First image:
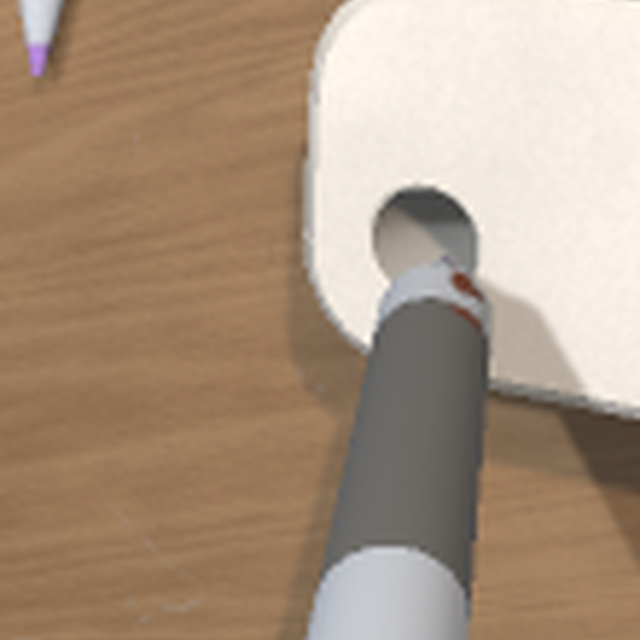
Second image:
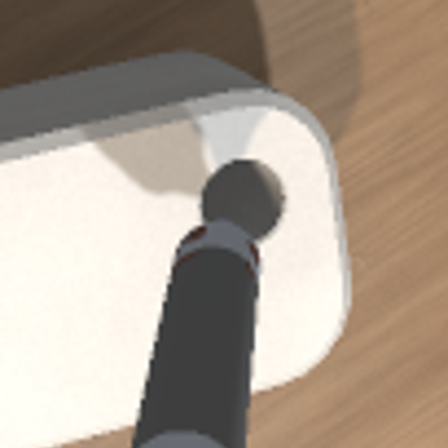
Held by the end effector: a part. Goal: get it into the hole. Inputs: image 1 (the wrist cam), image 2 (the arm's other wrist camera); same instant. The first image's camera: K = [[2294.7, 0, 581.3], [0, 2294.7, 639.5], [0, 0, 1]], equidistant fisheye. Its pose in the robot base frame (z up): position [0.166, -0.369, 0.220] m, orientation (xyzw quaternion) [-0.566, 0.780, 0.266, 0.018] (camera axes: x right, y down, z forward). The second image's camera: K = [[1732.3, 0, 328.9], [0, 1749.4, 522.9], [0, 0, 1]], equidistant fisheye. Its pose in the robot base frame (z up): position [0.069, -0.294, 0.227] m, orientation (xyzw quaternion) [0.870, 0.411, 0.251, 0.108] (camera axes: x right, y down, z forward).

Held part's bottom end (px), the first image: [444, 261]
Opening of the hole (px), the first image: [422, 245]
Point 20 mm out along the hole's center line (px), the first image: [329, 303]
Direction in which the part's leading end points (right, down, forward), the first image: [-0.01, -0.45, 0.89]
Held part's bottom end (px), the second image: [224, 220]
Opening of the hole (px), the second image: [244, 202]
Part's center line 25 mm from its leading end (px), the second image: [213, 291]
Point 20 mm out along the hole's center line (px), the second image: [299, 245]
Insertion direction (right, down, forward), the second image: [-0.35, -0.39, 0.85]
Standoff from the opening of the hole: 4 mm
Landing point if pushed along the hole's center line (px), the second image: [213, 211]
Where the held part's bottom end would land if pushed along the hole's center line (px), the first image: [462, 249]
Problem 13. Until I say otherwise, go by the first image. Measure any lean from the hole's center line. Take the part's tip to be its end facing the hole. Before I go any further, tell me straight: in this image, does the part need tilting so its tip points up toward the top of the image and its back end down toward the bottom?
No
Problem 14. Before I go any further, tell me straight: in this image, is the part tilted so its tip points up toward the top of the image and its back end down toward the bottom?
Yes
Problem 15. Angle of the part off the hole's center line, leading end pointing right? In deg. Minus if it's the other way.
-20
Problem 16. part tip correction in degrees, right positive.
20
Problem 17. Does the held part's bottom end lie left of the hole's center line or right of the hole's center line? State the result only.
Right
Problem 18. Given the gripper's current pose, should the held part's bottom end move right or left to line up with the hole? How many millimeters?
4 mm left
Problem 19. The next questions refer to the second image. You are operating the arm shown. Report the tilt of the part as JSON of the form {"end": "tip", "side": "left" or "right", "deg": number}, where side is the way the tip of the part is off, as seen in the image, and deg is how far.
{"end": "tip", "side": "right", "deg": 20}
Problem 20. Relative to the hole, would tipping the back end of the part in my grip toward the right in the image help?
Yes
